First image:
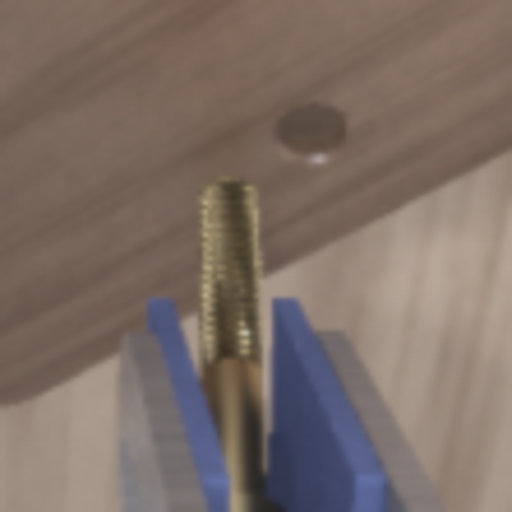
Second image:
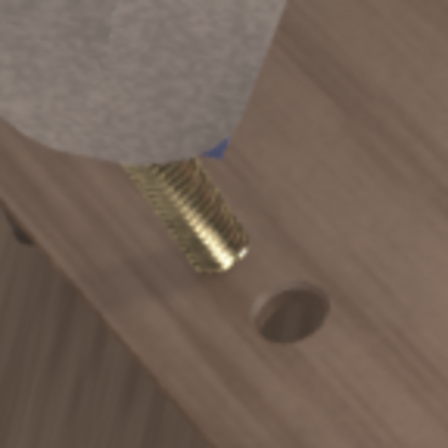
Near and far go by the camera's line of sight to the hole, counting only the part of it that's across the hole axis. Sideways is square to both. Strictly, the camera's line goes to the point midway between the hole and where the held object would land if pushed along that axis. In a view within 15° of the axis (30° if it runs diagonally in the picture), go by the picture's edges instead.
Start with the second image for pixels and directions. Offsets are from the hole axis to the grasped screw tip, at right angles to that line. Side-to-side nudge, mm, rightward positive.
3.8 mm

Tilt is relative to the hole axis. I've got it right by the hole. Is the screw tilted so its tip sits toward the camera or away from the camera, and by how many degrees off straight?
Tip toward the camera, 5°

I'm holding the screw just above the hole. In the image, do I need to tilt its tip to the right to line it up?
No

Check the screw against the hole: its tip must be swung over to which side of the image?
Left

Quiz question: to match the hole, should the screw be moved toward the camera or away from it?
Toward it

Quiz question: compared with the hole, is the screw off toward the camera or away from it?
Away from it

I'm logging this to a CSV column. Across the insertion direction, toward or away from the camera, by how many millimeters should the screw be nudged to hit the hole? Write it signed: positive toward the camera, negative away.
10.0
